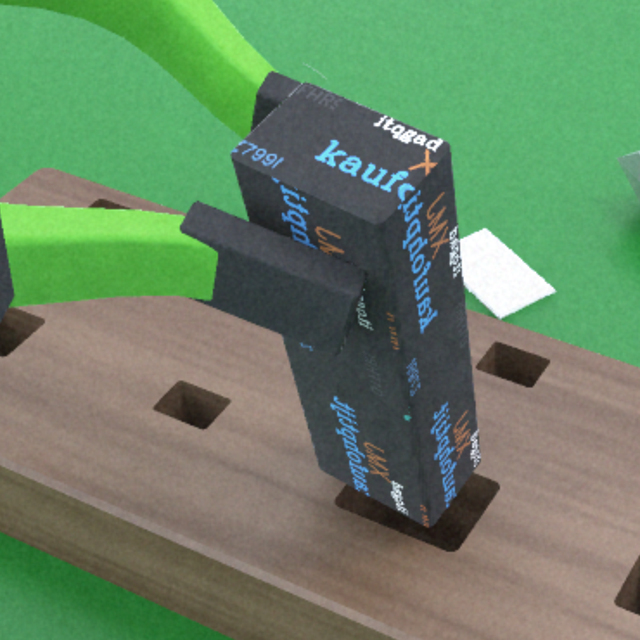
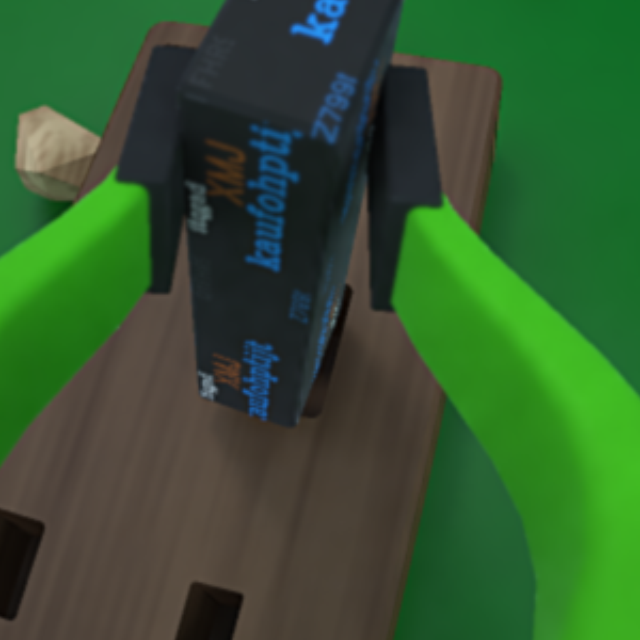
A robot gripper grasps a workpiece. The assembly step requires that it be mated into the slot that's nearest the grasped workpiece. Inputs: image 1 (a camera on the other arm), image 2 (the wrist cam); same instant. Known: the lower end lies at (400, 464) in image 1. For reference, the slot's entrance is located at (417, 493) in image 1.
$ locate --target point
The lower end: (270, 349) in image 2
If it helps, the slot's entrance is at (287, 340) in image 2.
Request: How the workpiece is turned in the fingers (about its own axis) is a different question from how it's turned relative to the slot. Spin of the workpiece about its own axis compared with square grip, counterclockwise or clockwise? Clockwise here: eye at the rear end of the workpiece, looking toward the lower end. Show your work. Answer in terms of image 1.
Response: Across its lower end, its midline runs from (348, 437) to (454, 493)
Square in the fingers, that would run from (340, 451) to (461, 478)
So it's rolled about 16° clockwise
Final answer: Clockwise
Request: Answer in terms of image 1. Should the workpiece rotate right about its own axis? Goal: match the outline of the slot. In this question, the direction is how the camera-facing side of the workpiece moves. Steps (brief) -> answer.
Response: Across its lower end, its midline runs from (348, 437) to (454, 493)
Matched to the slot, that would run from (345, 441) to (456, 489)
So it's rolled about 4° left
Final answer: Yes
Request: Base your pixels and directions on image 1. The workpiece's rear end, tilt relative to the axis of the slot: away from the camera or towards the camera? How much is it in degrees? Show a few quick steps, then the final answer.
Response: If it were straight, the workpiece would be seen about 41° from end-on
It's seen about 33° from end-on
Its rear end leans 41 - 33 = 8° towards the camera, so its lower end points away from the camera
Final answer: Towards, 8°
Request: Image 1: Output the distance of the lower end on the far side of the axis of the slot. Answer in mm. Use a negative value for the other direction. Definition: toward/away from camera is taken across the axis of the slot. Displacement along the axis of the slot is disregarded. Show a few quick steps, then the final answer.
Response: Image 1: lower end at (400, 464), slot at (417, 493)
Image 2: lower end at (270, 349), slot at (287, 340)
Let g be the gap along the axis, d the offset away from image 1's camera, and s the offset to the right in image 1
s ≈ -2.5 mm
In image 1 it looks 5.8 mm out along the axis: 0.65 g + 0.76 d + 0.01 s = 5.8
In image 2 it looks -3.2 mm across the axis (right is positive): -0.99 d - 0.11 s = -3.2
Solving: g = 4.9 mm, d = 3.5 mm
Final answer: 3.5
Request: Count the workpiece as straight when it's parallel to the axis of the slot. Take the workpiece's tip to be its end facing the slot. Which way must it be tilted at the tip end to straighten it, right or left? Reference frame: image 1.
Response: left
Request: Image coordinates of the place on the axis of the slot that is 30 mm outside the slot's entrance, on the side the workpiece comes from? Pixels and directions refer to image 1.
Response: (404, 382)
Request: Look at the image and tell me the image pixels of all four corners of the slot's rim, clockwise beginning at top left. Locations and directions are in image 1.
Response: (383, 437), (503, 484), (455, 554), (330, 504)
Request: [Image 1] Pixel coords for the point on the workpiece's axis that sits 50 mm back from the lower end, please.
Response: (368, 297)
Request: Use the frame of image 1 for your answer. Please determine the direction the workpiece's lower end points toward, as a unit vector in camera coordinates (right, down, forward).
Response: [0.01, 0.60, 0.80]
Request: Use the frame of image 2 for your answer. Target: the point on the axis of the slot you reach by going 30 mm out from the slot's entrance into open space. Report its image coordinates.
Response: (266, 264)
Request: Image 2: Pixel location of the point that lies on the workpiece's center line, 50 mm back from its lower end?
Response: (284, 193)
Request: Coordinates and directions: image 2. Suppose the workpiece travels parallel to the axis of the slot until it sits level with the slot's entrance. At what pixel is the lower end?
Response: (274, 360)
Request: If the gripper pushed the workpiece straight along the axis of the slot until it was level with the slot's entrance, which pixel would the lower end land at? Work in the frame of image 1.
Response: (402, 481)
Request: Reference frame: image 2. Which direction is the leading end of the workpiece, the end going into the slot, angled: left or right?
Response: left
